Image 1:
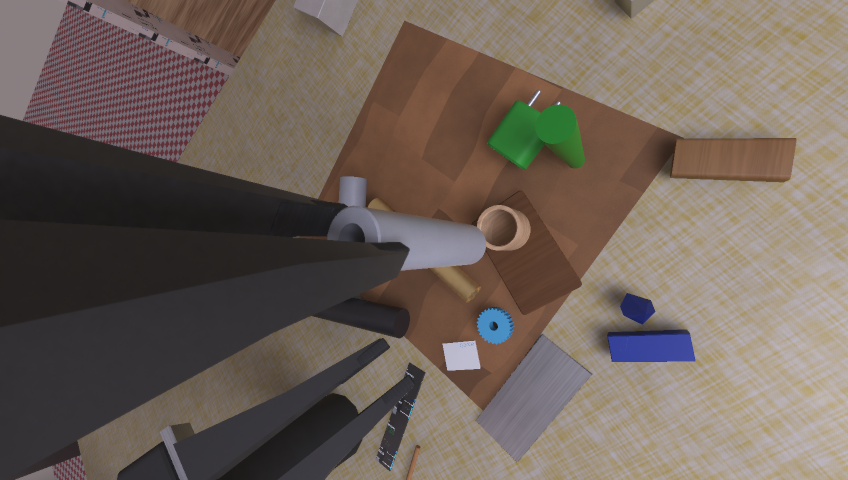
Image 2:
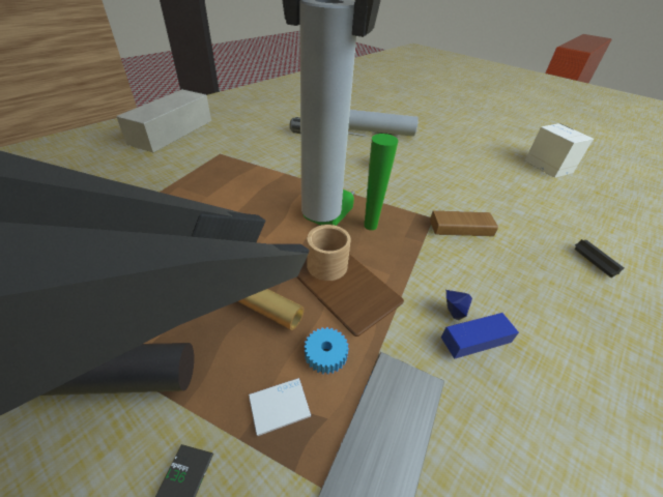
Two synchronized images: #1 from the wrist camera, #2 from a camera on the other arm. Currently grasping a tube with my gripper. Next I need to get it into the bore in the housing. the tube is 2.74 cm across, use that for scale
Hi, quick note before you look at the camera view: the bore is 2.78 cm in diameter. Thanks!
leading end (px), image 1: (466, 244)
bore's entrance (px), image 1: (498, 227)
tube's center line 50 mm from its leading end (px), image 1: (432, 243)
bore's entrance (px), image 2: (329, 238)
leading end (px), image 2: (321, 209)
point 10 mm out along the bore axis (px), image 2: (329, 228)
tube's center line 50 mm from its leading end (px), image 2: (324, 140)
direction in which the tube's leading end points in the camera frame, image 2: [-0.05, 0.74, 0.67]
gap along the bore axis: 39.1 mm
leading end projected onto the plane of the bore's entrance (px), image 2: (319, 250)
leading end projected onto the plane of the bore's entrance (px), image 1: (486, 245)

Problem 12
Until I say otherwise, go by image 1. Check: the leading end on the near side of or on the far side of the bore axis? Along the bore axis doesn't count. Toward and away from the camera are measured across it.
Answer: far side

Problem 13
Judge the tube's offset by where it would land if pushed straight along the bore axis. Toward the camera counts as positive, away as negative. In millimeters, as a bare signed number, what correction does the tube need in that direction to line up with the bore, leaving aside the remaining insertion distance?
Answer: 7.7

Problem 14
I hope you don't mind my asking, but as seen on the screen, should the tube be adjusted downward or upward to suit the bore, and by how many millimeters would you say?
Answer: Upward, 14.3 mm

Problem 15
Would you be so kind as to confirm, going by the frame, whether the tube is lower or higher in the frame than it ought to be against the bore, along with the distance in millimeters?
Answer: Lower, 14.3 mm
